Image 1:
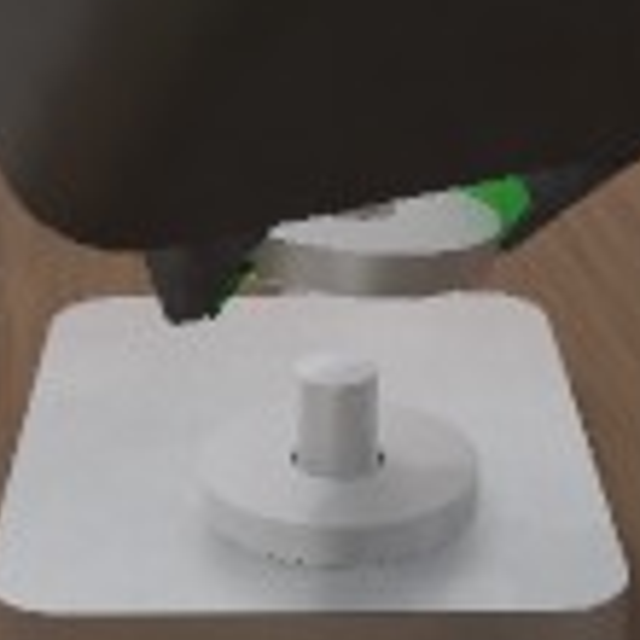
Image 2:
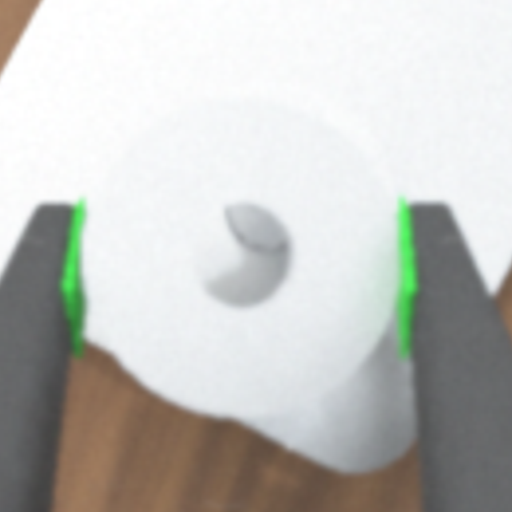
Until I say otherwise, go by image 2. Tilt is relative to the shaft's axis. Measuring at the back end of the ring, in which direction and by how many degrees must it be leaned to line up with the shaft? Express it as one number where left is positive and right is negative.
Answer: +7.4°

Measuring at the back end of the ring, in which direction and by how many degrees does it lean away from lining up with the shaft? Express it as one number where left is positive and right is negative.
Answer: -7.4°

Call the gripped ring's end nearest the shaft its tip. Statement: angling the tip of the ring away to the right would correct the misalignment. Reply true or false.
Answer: true

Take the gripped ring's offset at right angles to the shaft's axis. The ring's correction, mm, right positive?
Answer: 3.1 mm

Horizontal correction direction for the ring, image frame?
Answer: right

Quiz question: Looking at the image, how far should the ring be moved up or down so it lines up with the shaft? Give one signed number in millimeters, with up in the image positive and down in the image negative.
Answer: +7.1 mm
